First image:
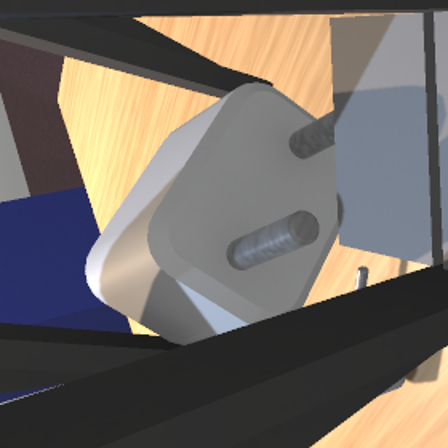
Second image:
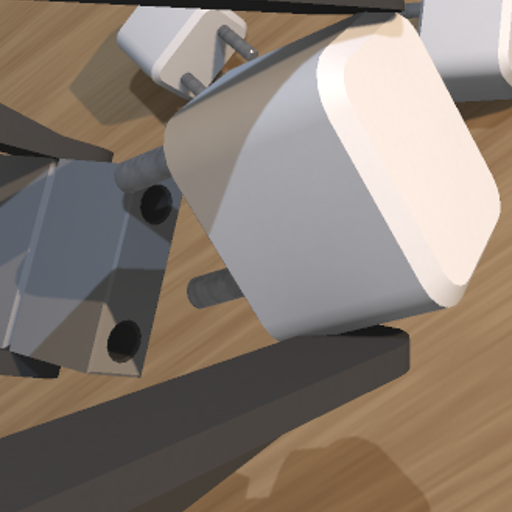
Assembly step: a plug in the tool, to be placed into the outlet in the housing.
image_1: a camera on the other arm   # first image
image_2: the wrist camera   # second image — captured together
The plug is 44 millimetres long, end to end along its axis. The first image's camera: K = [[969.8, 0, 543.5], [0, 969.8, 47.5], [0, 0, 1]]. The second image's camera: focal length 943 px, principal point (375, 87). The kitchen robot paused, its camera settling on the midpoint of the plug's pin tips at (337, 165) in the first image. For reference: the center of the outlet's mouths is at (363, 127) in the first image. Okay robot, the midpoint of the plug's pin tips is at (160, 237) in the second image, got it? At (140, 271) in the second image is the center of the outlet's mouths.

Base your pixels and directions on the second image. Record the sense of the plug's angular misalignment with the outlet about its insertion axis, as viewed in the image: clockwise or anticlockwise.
anticlockwise
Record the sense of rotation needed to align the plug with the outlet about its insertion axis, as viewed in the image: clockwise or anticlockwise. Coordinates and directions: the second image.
clockwise
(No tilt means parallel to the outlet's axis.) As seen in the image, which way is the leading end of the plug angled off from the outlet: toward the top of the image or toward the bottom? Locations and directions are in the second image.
bottom
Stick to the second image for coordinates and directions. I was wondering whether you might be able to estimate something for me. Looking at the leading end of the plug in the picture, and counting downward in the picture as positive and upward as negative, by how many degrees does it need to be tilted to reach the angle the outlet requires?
-19°
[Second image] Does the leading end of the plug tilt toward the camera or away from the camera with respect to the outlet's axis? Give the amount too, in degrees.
1° toward
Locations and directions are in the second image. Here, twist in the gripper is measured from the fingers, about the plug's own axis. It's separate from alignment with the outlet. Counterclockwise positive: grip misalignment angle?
+23°
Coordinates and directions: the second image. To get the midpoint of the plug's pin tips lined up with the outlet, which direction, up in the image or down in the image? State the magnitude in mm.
5.0 mm down
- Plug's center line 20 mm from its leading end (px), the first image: (263, 201)
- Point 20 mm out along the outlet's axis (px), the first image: (280, 121)
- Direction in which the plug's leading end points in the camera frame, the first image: [0.67, -0.34, -0.66]
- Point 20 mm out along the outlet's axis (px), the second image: (243, 290)
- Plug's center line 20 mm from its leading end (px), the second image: (271, 199)
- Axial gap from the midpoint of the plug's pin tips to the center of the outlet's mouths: 4.1 mm
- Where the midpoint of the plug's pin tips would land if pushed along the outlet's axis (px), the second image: (141, 234)
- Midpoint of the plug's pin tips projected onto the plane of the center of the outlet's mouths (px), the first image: (355, 168)
